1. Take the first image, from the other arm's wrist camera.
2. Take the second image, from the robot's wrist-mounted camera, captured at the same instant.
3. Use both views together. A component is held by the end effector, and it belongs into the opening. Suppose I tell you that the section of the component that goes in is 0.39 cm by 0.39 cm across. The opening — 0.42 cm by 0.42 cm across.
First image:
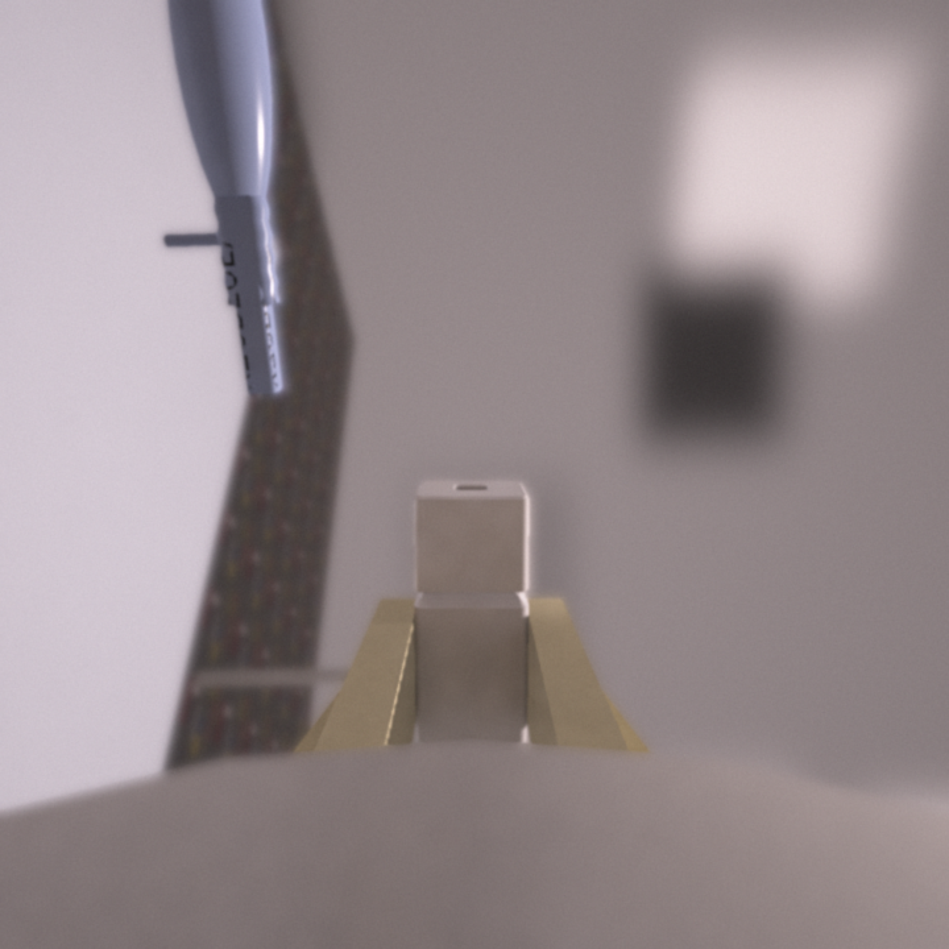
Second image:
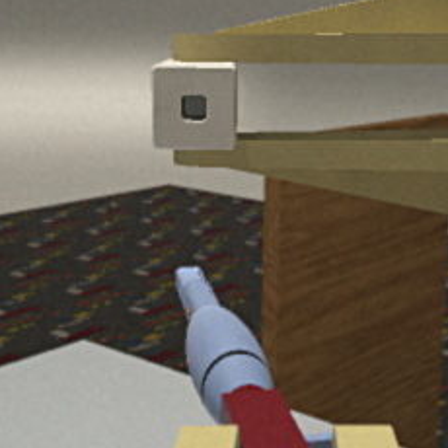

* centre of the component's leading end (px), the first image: (265, 391)
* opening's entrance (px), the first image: (471, 487)
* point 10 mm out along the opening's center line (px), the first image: (471, 409)
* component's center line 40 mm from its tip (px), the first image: (218, 27)
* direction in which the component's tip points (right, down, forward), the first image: [0.03, 0.95, 0.31]
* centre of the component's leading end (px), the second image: (188, 279)
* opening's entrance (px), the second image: (193, 107)
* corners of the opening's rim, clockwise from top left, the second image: (181, 95), (206, 95), (206, 120), (181, 120)
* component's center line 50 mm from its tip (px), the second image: (244, 406)
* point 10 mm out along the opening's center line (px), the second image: (190, 112)
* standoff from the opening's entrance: 1.22 cm
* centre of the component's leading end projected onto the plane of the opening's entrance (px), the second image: (192, 261)
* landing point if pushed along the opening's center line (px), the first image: (269, 486)
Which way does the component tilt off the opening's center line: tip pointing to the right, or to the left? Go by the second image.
left
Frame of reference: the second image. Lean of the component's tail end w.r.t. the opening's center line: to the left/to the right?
right
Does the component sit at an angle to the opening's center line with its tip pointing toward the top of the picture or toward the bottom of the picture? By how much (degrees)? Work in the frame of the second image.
up, 2 degrees
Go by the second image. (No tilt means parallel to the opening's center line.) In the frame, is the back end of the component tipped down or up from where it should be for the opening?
down
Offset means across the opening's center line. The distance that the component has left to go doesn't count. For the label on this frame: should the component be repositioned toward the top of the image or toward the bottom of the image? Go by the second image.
Top
